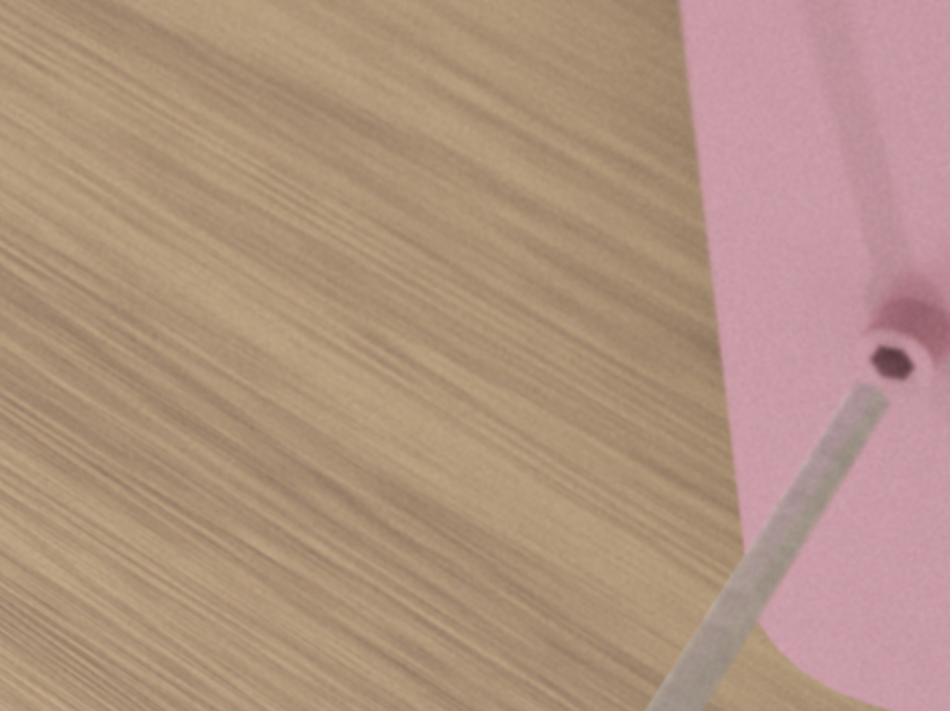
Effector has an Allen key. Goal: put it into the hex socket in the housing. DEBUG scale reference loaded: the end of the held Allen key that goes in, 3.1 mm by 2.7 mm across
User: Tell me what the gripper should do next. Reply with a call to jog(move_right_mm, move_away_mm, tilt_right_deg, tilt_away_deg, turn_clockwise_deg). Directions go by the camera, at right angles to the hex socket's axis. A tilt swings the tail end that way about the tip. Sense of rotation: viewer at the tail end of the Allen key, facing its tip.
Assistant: jog(0.1, 0.0, 0, 0, 0)
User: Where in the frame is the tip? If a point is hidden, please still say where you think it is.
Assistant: (870, 396)
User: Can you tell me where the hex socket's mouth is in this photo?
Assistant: (892, 363)
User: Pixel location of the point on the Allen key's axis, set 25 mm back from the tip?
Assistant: (715, 645)
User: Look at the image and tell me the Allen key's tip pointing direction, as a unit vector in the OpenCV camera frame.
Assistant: [0.56, -0.66, 0.50]
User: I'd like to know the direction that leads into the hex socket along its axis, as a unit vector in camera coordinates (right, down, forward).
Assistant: [0.56, -0.67, 0.49]
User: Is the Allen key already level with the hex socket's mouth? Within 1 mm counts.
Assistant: no
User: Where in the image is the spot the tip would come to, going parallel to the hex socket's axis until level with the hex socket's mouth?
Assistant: (890, 363)
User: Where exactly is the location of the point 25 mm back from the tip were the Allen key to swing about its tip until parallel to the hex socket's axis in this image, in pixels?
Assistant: (715, 646)
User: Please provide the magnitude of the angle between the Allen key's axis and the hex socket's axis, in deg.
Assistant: 0 deg
